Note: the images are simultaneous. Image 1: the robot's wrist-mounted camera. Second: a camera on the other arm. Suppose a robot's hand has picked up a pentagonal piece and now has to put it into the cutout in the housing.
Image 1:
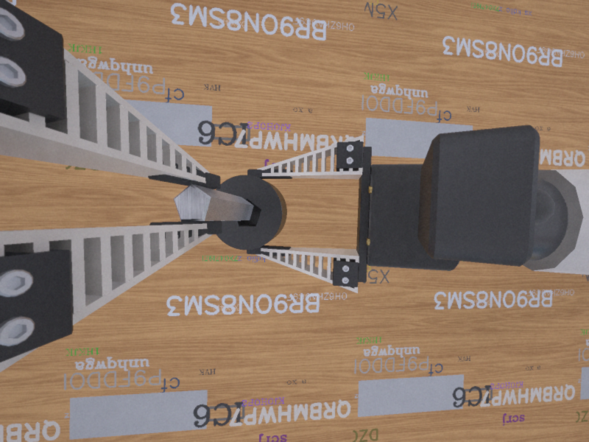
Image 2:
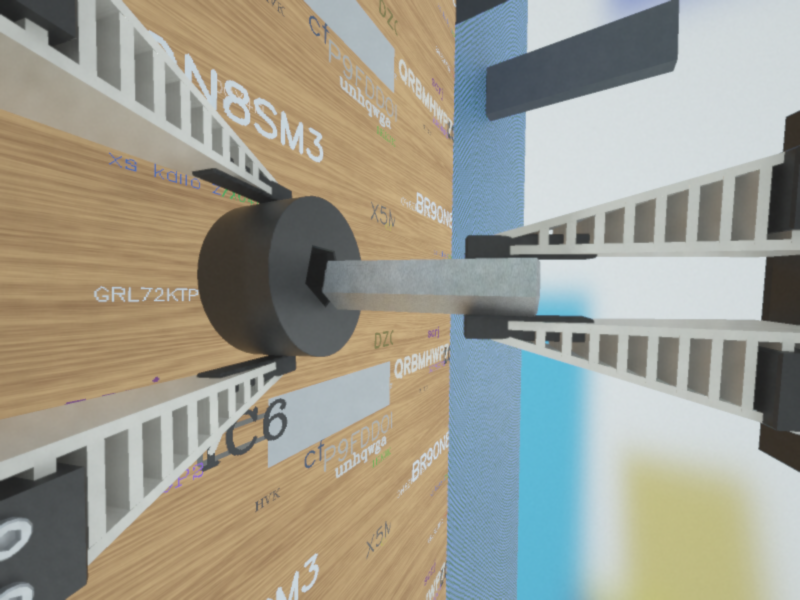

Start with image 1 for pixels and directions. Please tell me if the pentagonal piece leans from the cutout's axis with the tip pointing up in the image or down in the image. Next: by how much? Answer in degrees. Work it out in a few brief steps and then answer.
Tip at x=242, y=210
50 mm back along its center line: x=206, y=205
If it were straight, that would be at x=207, y=211
The difference has a component of 5.8 px up in the image
At about 2.16 px/mm, that's 5.8 / 2.16 = 2.7 mm
Its back end leans asin(2.7 / 50) = 3° that way, so its tip points down in the image
=> 3 degrees down
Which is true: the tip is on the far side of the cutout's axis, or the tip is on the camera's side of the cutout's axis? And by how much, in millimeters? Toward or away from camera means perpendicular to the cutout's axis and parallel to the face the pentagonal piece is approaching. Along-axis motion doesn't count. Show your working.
Image 1: tip at x=242, y=210, cutout at x=246, y=214
Image 2: tip at x=334, y=283, cutout at x=324, y=274
Let g be the gap along the axis, d the offset away from image 1's camera, and s the offset downward in image 1
s ≈ -2.9 mm
In image 1 it looks 2.7 mm out along the axis: 0.3 g + 0.95 d + 0.03 s = 2.7
In image 2 it looks 2.9 mm out along the axis: 0.83 g + 0.56 d + 0.01 s = 2.9
Solving: g = 2.0 mm, d = 2.3 mm
=> 2.3 mm to the far side
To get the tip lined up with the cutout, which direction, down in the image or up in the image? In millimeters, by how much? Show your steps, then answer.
Tip at x=242, y=210, cutout at x=246, y=214
Gap along the axis ≈ 1.9 mm
Pushed straight in, it lands at x=243, y=210
Its miss has a component of 4.3 px up in the image
Scale that way ≈ 1.45 px/mm
Offset = 4.3 / 1.45 = 3.0 mm
=> 3.0 mm down
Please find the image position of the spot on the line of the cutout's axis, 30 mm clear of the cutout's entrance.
x=230, y=215
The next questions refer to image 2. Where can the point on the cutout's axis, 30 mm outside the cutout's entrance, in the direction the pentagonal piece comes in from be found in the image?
x=411, y=269
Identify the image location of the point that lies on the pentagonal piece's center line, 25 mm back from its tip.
x=405, y=283
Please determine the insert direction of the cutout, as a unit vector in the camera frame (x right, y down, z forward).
[-0.94, 0.03, 0.34]
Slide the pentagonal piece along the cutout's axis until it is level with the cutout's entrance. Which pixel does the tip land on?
x=329, y=283
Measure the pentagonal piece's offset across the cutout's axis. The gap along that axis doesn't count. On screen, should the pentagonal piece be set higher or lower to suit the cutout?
higher
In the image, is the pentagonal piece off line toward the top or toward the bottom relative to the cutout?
Toward the bottom
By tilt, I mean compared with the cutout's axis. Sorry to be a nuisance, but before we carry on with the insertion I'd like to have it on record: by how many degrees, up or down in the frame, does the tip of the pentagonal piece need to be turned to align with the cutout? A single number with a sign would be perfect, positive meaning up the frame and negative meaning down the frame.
-3°
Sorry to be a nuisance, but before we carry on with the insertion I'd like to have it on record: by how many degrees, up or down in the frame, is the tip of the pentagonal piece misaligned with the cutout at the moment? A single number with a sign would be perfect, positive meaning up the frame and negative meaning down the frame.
+3°
